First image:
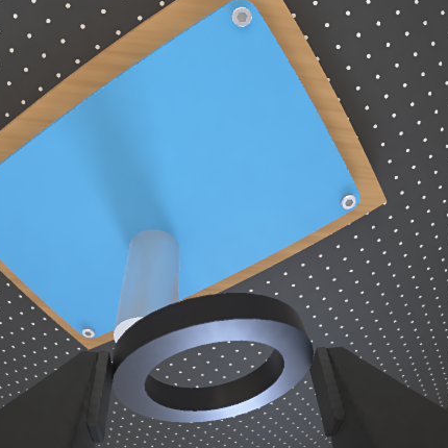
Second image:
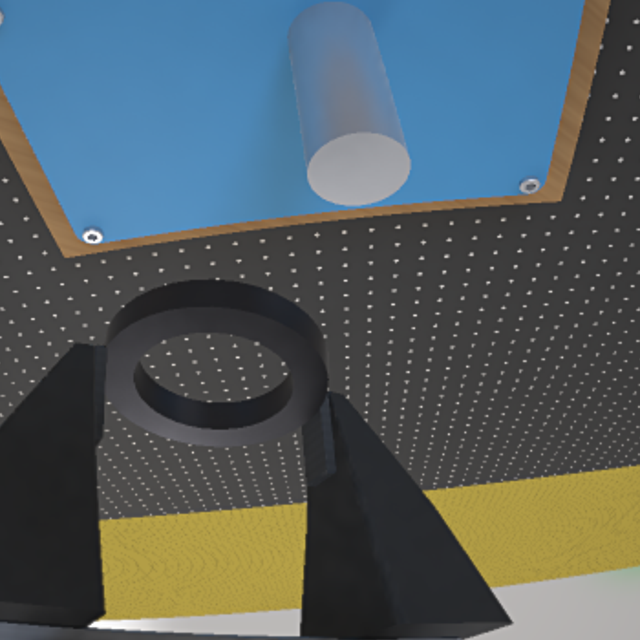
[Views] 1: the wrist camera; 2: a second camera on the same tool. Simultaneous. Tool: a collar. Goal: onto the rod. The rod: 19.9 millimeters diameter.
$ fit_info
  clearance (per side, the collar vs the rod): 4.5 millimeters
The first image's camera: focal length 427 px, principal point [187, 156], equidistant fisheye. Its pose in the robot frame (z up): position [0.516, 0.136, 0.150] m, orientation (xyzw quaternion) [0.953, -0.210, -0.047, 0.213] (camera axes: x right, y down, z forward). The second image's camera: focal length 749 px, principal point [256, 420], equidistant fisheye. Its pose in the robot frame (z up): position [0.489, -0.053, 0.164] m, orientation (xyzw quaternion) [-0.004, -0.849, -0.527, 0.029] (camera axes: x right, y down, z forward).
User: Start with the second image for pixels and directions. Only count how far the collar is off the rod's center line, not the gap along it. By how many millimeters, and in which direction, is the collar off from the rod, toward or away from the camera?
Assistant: 15 mm away from the camera
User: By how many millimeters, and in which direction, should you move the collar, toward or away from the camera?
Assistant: 15 mm toward the camera
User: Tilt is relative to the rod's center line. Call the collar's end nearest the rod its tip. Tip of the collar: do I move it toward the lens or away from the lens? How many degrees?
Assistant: Toward the lens, 8°
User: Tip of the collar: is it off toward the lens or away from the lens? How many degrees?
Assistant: Away from the lens, 8°
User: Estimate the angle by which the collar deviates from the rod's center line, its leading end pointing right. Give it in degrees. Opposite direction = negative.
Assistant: 4
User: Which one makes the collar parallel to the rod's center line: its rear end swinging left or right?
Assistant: Right
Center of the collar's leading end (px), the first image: [210, 355]
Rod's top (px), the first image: [145, 338]
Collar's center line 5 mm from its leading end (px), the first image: [214, 374]
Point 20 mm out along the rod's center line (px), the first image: [140, 391]
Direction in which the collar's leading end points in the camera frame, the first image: [-0.13, -0.50, 0.86]
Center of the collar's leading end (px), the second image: [215, 357]
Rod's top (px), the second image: [359, 170]
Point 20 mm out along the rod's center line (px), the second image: [374, 251]
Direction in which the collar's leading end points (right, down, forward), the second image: [0.03, -0.83, 0.56]
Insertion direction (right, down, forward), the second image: [-0.05, -0.90, 0.44]
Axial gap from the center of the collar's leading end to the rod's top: 29 mm
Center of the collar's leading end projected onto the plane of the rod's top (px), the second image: [211, 237]
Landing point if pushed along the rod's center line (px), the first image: [205, 268]
